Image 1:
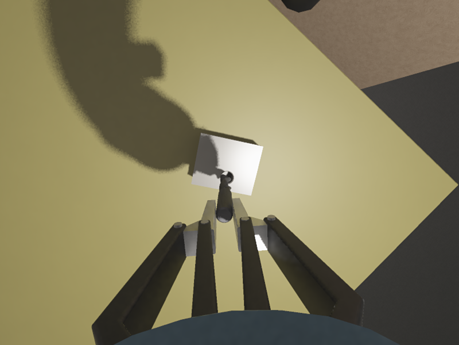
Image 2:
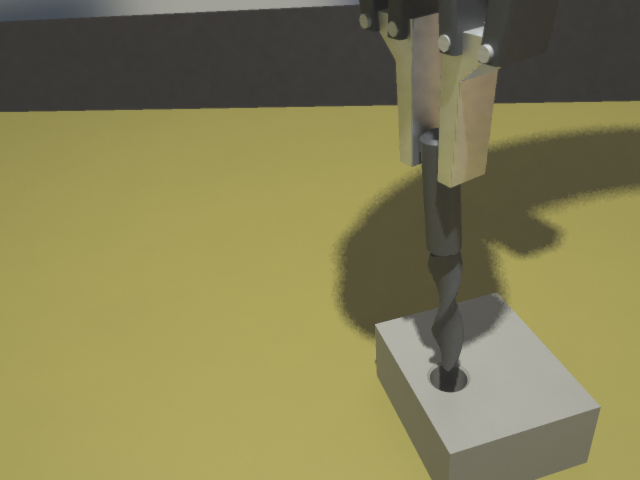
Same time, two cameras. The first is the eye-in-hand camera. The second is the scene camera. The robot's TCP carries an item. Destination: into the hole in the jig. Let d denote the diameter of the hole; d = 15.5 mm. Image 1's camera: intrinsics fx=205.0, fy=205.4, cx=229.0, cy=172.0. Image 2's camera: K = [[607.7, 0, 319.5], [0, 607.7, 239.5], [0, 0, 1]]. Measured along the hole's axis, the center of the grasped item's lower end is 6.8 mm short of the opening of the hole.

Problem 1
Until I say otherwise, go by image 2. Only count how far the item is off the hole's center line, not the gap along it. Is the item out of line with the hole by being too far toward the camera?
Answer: No
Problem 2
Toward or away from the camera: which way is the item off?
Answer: Away from the camera
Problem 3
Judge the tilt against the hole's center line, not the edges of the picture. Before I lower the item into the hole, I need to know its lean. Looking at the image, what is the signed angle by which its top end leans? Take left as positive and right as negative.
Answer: 4°
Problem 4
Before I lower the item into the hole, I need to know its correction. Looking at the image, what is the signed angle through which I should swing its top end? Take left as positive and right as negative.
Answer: -4°
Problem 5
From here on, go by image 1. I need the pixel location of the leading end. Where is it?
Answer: (225, 177)
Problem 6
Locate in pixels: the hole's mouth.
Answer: (227, 177)
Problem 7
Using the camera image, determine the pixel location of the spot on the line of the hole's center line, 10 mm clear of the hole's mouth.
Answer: (227, 179)
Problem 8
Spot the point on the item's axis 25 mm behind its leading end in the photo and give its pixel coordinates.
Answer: (225, 184)
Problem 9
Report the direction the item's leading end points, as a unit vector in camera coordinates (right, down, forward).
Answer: [-0.01, -0.25, 0.97]
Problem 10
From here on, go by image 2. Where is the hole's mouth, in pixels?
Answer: (448, 376)
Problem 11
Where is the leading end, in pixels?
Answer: (448, 360)
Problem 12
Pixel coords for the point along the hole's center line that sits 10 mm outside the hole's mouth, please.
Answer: (449, 359)
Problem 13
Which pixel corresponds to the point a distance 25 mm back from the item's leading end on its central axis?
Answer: (446, 313)
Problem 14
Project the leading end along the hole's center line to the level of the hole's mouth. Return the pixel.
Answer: (448, 372)
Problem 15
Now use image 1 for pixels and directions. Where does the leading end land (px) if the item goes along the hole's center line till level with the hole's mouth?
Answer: (225, 176)
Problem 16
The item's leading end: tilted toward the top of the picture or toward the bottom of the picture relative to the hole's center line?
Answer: Up
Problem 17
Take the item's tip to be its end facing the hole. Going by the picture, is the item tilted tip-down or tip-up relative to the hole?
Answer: tip-up
